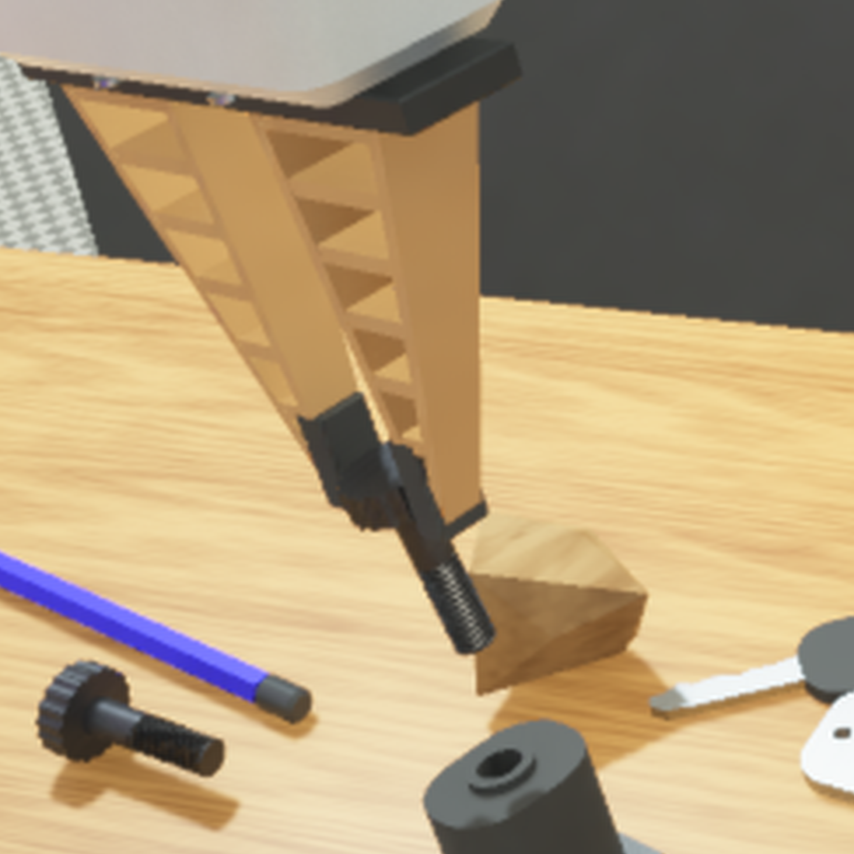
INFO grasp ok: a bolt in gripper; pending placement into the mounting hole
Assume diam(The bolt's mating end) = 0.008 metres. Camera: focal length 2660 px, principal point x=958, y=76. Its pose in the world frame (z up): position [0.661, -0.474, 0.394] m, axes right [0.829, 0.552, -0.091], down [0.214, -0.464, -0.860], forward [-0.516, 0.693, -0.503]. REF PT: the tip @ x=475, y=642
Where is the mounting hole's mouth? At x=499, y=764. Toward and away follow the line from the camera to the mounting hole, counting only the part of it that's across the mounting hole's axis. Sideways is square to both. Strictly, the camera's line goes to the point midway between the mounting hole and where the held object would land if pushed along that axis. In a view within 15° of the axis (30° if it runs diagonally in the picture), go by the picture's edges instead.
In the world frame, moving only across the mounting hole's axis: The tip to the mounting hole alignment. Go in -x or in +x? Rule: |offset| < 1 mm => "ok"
-x
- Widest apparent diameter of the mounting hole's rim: 49 px
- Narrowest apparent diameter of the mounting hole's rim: 25 px

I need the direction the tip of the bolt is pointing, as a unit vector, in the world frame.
[0.25, 0.03, -0.97]

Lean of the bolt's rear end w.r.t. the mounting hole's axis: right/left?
Left
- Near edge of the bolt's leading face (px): x=479, y=652

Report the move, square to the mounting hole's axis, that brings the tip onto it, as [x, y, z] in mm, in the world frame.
[-2.0, -2.9, -0.3]
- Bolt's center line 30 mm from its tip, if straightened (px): x=420, y=494

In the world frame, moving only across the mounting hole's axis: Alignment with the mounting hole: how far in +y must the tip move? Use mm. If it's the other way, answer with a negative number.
-2.9
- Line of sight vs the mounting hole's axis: 59°
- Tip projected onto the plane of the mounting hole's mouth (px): x=518, y=755
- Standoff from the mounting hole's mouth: 24.1 mm

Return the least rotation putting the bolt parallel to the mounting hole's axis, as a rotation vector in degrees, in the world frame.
[-4, 2, -1]
